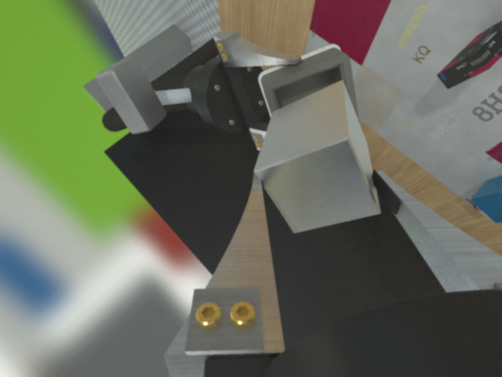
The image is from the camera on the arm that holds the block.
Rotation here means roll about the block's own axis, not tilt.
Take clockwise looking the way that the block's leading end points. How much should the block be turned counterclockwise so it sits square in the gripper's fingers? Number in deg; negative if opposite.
-31
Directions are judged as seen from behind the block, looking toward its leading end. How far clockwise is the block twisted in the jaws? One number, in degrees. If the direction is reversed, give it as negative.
-31
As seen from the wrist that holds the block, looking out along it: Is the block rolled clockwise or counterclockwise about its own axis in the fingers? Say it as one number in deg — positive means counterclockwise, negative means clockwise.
31
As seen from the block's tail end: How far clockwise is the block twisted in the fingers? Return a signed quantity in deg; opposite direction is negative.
-31
